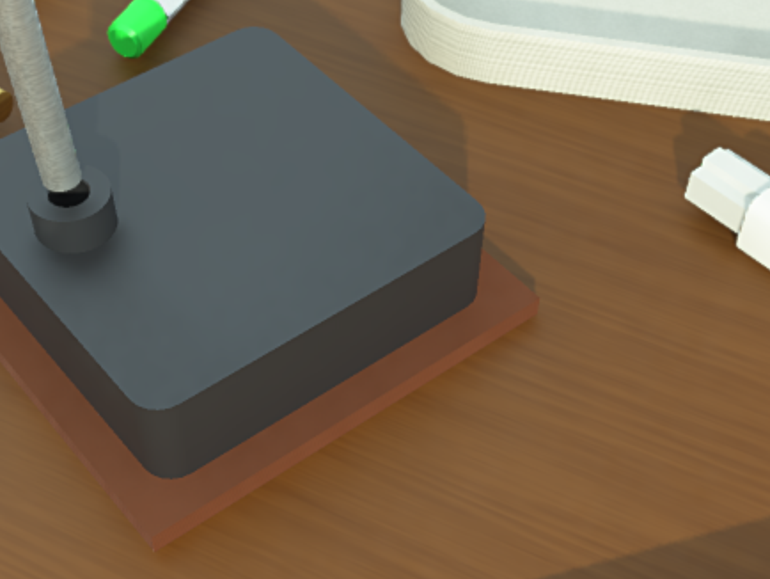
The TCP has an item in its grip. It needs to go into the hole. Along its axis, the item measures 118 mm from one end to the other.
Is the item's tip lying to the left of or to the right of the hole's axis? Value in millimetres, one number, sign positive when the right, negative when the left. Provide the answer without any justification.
-0.5
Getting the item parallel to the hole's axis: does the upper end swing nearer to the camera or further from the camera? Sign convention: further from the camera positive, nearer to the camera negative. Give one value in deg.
0.8
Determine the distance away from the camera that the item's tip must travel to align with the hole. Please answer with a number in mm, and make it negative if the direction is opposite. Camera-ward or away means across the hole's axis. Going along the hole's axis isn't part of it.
-0.7
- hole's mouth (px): [68, 192]
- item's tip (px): [62, 177]
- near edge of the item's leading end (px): [65, 191]
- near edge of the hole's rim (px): [71, 205]
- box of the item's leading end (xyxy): [42, 164, 81, 191]
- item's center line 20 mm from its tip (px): [35, 87]
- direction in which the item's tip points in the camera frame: [0.03, 0.56, 0.82]
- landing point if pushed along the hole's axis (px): [65, 190]
